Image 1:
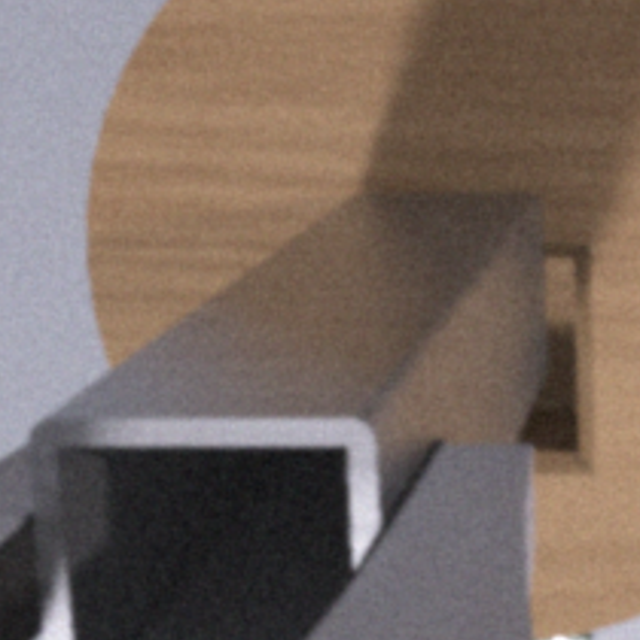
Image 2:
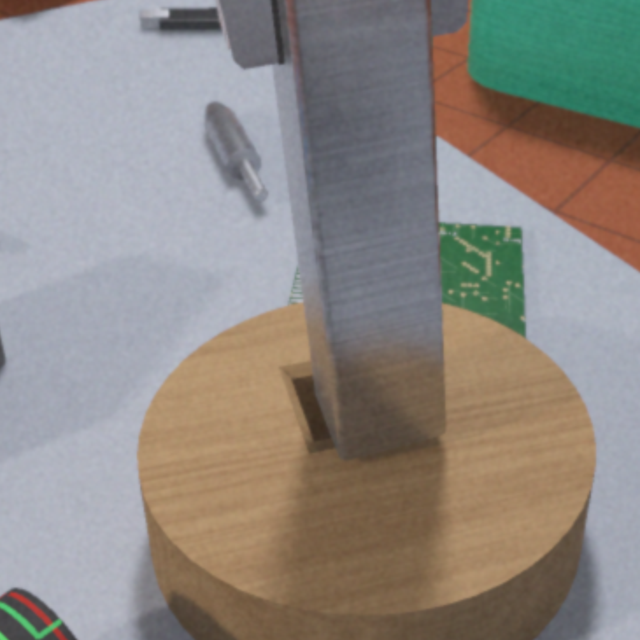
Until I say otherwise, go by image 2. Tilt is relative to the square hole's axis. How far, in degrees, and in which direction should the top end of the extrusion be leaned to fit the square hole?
4° to the right
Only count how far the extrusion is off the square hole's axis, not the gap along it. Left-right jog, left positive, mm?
4.0 mm
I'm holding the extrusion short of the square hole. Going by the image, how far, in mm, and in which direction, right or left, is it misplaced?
4.0 mm, right
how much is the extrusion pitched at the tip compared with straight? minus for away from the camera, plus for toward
-2°
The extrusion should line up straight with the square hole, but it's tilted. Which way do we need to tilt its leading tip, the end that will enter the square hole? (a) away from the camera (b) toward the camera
b
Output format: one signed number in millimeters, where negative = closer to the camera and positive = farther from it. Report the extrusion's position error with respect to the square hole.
-7.4
